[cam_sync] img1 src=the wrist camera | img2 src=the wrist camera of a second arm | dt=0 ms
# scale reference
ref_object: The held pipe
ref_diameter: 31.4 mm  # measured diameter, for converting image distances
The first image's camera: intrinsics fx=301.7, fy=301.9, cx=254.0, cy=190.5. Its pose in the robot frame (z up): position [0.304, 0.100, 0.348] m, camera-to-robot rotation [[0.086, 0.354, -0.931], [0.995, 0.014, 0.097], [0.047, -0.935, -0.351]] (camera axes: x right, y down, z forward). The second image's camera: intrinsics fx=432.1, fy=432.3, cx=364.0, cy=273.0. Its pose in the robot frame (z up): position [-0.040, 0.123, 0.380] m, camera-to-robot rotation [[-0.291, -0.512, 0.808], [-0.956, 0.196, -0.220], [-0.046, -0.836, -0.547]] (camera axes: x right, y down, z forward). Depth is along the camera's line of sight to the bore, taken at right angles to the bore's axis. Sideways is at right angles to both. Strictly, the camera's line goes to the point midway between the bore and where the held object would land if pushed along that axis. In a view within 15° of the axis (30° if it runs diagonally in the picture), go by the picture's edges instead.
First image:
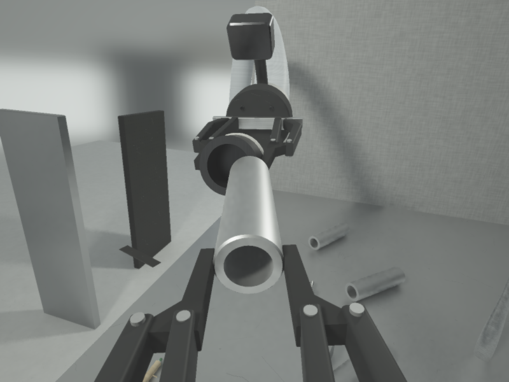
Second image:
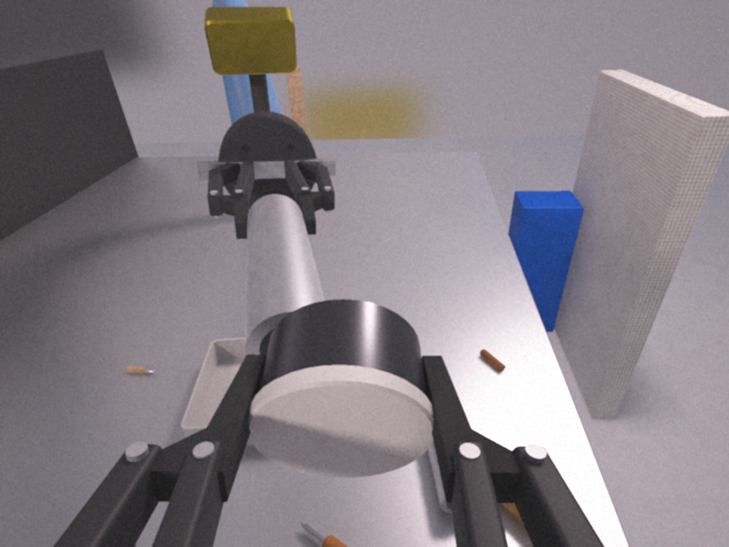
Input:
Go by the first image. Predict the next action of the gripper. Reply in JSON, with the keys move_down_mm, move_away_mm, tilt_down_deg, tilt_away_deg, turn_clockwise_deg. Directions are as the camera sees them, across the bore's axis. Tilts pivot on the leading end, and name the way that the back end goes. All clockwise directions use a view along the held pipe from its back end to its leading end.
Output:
{"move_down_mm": -14.1, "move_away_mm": 14.3, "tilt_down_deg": -16, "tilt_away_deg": 6, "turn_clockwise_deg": 0}
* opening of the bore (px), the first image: x=228, y=166
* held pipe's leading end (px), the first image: x=249, y=175
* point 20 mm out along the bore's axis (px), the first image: x=220, y=169
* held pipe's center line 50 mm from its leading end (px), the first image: x=249, y=201
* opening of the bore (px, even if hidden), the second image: x=345, y=352
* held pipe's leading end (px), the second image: x=291, y=348
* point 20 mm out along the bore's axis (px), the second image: x=346, y=308
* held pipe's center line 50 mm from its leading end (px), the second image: x=282, y=277
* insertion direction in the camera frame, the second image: [0.00, 0.66, -0.75]
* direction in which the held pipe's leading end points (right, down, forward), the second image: [0.22, 0.49, -0.84]
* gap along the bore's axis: 6 mm
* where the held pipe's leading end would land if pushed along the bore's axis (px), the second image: x=288, y=361
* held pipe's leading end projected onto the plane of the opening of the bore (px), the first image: x=251, y=174
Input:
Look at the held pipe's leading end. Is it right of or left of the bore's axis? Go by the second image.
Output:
left
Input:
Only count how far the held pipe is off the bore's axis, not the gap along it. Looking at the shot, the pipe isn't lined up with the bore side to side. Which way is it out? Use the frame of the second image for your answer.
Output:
Left
